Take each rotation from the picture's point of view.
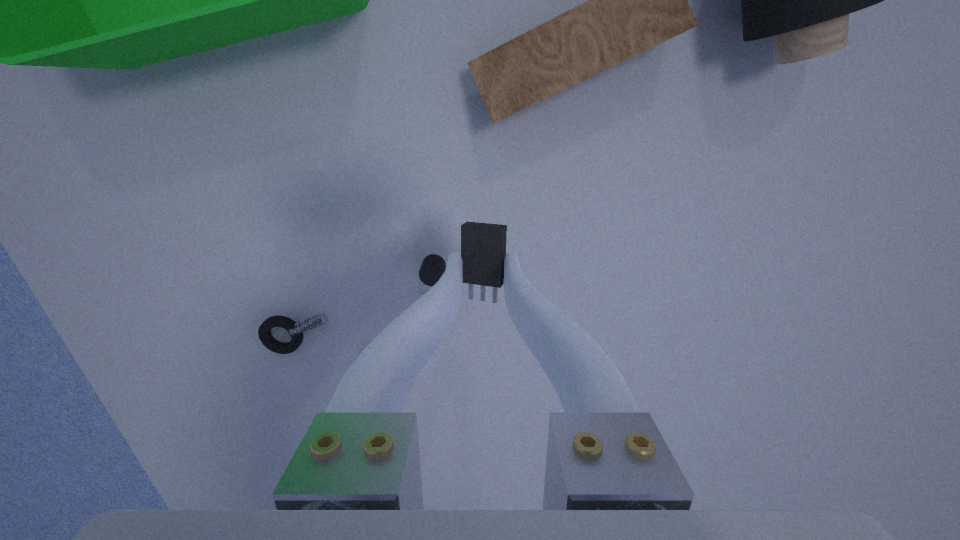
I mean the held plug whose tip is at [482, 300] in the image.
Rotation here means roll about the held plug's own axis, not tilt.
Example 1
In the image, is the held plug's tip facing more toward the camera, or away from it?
away
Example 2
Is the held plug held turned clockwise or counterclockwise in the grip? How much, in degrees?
clockwise, 18°
